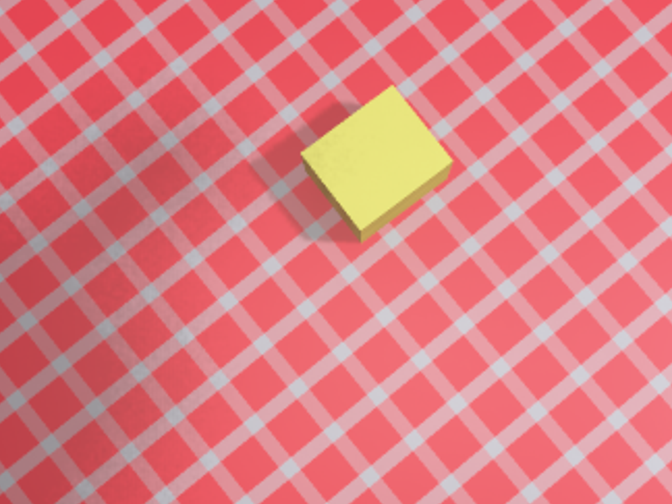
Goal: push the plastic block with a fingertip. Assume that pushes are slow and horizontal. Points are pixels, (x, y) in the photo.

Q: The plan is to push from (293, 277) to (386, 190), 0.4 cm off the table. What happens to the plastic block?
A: It slides, and turns counterclockwise by about 40° (seen from above).
